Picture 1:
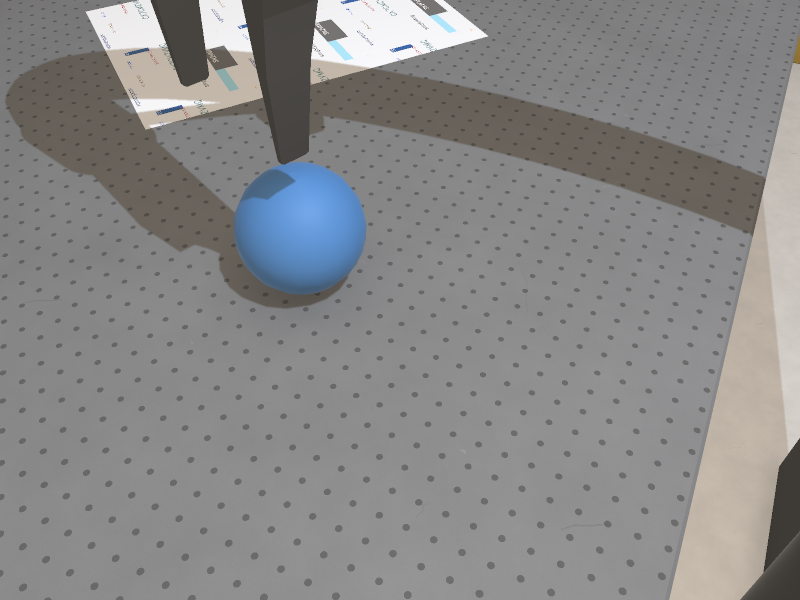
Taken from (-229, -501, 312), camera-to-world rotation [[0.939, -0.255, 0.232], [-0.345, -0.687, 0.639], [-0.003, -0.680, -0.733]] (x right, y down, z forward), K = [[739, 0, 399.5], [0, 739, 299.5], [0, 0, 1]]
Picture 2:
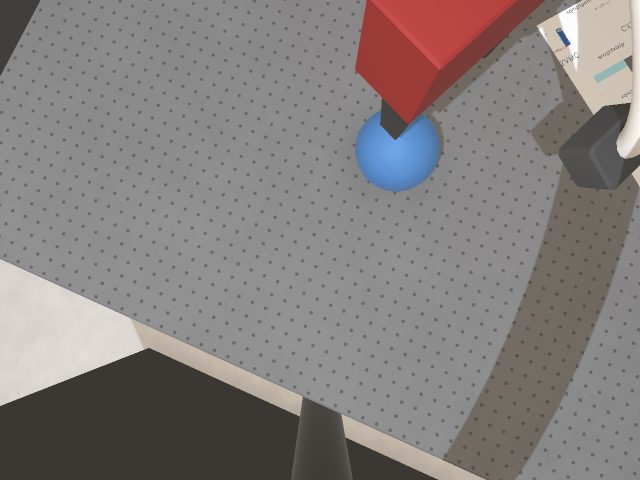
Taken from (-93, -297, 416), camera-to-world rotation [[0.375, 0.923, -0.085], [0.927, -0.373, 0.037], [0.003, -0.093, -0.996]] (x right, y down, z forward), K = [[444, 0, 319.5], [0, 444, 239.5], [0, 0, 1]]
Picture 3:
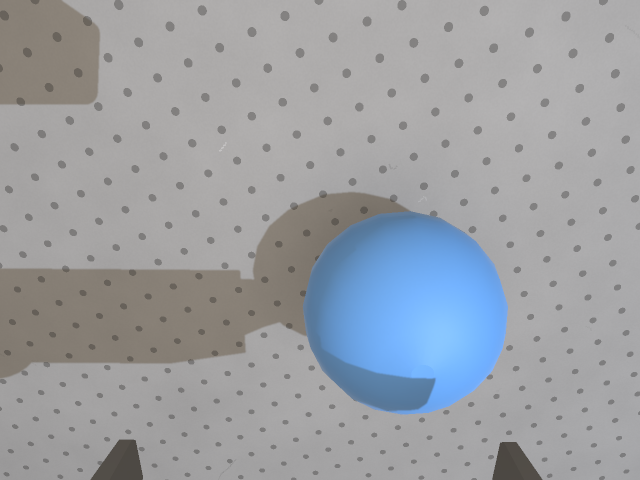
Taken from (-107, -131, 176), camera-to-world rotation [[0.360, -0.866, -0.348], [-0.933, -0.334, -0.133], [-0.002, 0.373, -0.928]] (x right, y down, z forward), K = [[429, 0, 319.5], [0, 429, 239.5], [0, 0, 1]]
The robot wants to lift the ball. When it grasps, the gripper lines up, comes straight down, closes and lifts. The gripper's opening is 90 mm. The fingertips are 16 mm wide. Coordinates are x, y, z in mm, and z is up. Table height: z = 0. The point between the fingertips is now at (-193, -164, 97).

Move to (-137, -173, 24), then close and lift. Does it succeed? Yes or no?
No
